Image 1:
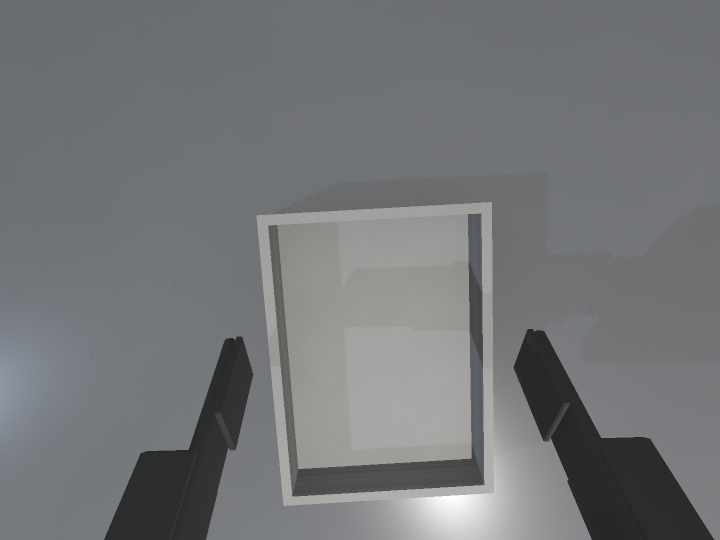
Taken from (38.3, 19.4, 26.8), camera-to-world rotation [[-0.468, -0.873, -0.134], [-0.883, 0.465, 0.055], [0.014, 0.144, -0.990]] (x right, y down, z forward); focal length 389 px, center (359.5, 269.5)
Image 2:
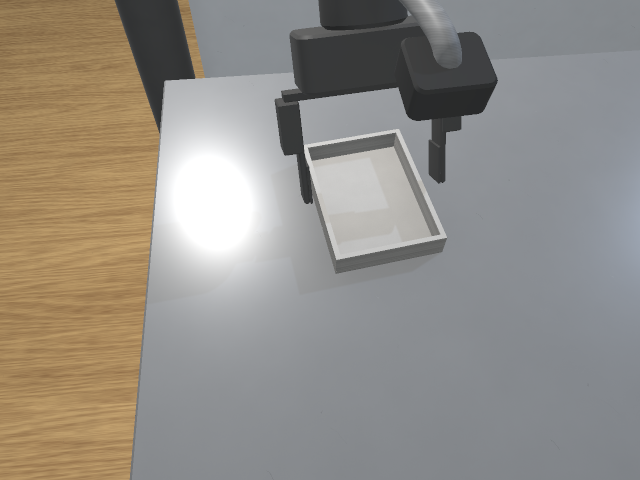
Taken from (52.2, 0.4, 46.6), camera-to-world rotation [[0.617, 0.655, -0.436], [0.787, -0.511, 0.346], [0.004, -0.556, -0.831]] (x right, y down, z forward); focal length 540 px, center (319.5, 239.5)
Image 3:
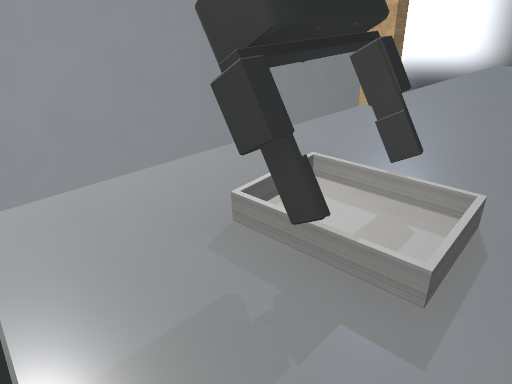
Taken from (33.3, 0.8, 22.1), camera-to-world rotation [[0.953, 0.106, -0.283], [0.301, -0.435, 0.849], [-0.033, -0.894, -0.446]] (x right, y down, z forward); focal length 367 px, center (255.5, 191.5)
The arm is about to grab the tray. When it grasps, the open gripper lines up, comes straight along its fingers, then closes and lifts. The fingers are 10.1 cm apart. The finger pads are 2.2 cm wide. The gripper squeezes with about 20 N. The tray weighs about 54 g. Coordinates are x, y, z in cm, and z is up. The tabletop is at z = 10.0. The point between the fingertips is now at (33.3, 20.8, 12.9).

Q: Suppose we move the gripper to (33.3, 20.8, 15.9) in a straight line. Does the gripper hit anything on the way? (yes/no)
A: no
